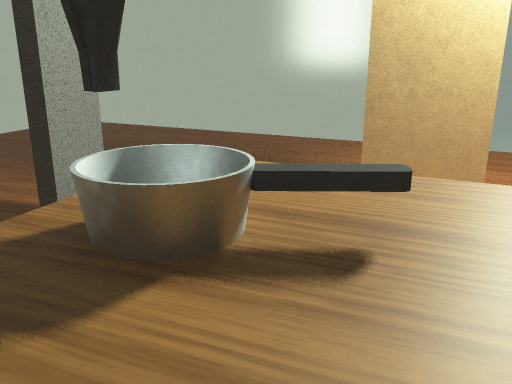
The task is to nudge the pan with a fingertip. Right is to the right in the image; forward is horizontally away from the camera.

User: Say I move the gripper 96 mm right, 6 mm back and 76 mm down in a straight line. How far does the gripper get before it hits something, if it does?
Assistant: About 67 mm
